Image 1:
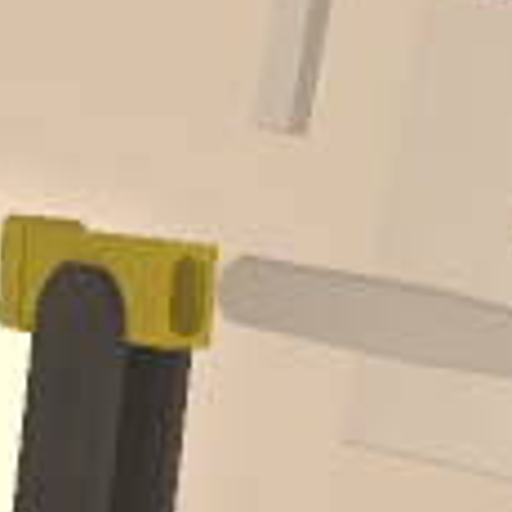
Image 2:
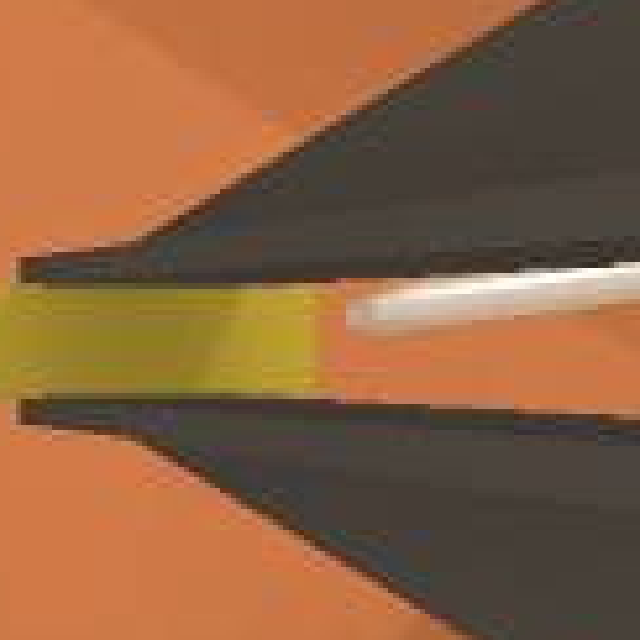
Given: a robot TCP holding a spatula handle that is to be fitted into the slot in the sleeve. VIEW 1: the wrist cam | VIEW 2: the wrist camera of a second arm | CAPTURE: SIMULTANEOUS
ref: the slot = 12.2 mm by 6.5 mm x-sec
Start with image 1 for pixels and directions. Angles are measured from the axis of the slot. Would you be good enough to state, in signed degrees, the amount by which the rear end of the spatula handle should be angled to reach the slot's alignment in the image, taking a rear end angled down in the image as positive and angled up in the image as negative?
-2°

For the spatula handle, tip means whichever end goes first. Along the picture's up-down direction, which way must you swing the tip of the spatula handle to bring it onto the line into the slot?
Downward

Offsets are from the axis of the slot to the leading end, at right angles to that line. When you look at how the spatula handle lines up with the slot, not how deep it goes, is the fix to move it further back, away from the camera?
Yes

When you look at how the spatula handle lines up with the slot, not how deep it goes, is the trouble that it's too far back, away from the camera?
No

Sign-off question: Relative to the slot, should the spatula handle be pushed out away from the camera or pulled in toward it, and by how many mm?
Out away from the camera, 3.0 mm

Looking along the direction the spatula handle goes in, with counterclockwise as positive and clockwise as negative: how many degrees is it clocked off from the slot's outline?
-10°

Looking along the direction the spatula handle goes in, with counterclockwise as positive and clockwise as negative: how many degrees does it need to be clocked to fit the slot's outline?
10°

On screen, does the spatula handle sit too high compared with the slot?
Yes

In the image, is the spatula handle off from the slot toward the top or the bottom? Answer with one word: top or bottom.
top

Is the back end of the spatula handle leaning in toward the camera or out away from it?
toward
